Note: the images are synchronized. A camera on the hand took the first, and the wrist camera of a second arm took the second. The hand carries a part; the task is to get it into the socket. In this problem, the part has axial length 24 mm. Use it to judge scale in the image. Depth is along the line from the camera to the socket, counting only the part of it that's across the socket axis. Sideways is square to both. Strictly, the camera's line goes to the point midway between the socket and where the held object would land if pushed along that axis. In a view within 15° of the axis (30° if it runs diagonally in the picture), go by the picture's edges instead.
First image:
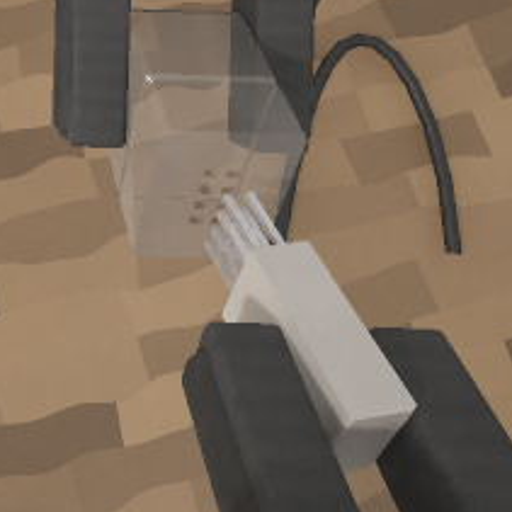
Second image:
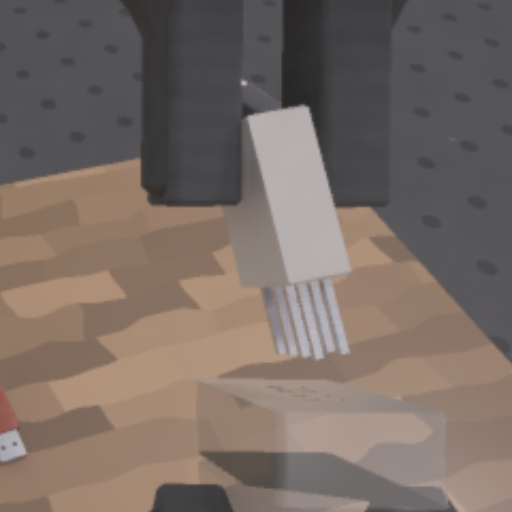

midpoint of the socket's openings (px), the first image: [214, 198]
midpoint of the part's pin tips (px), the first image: [228, 219]
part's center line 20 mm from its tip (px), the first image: [332, 397]
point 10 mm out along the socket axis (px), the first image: [241, 271]
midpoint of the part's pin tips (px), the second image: [310, 353]
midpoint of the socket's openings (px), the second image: [304, 393]
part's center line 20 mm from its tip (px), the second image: [262, 163]
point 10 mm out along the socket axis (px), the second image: [301, 296]
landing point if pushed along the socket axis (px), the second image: [312, 396]
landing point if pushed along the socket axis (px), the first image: [217, 189]

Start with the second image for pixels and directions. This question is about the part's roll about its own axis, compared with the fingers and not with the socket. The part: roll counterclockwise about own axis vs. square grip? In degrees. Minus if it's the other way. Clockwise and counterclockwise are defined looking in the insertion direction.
0

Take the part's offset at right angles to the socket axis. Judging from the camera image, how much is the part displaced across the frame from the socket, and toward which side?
0.7 mm toward the right

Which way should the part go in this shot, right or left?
It should go left.

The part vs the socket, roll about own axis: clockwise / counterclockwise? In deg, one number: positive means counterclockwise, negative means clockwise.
0

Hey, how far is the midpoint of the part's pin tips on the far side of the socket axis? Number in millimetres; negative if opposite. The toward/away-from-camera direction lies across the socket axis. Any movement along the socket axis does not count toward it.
-1.3

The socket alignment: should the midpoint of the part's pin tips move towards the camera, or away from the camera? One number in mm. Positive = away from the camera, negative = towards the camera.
1.3

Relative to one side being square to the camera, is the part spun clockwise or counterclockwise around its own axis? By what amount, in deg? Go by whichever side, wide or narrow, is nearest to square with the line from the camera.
counterclockwise, 26°

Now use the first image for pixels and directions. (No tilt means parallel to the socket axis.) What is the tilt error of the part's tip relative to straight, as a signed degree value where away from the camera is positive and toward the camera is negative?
-7°

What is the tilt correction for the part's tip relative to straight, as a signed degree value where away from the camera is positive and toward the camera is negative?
+7°
